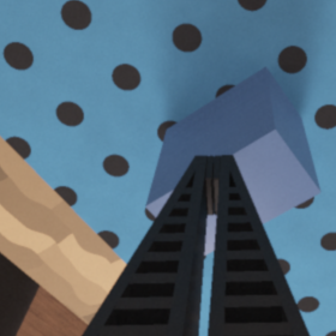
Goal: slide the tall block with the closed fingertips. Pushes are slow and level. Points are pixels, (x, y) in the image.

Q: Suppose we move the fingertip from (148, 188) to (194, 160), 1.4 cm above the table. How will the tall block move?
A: It slides along with almost no turn.
